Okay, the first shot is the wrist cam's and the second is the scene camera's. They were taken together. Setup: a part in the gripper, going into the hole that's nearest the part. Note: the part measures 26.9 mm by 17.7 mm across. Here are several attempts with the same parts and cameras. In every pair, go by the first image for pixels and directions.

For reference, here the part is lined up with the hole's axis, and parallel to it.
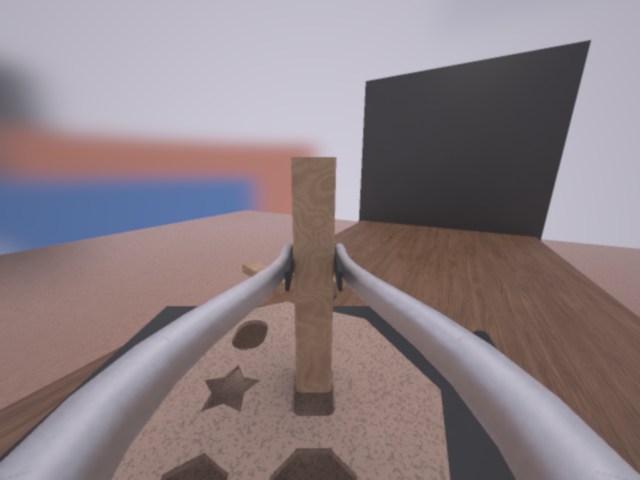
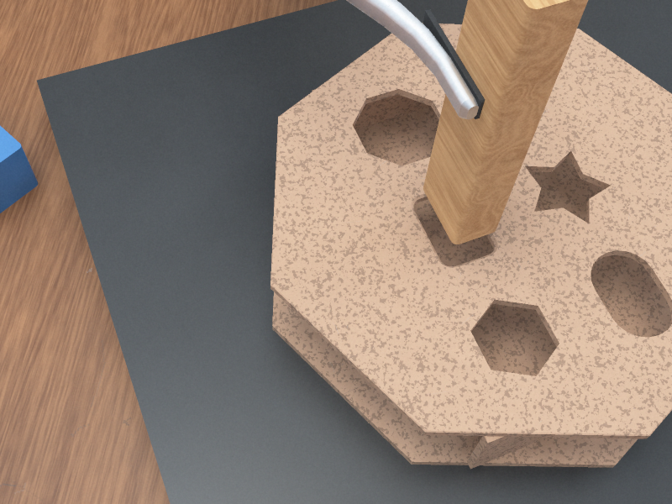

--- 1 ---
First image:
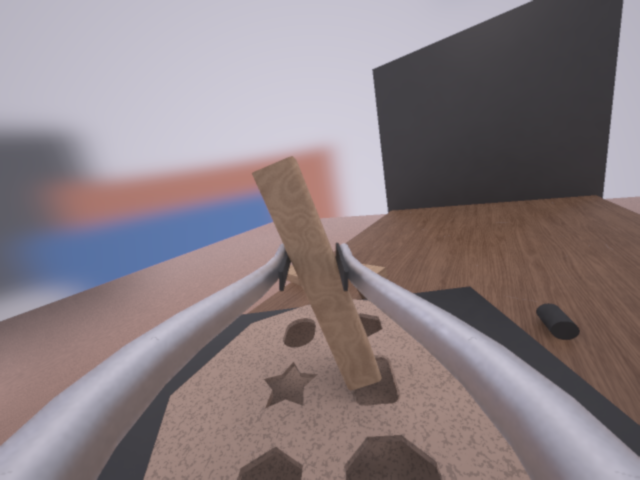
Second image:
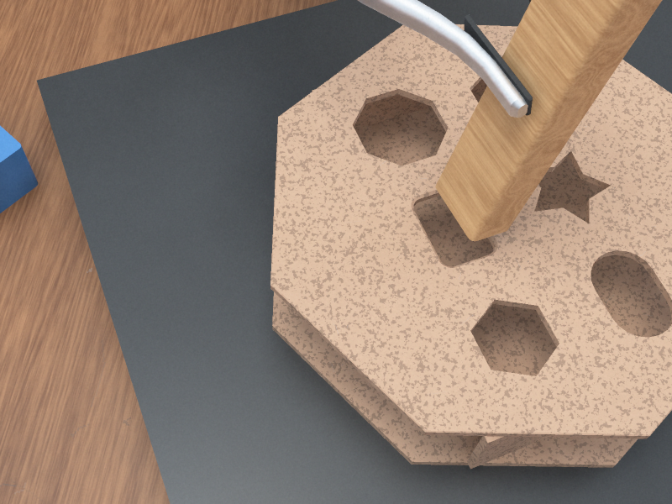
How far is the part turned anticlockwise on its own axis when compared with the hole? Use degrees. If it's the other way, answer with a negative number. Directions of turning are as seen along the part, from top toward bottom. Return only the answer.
4

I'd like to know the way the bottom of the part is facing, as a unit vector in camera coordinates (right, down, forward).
[0.37, 0.90, 0.22]
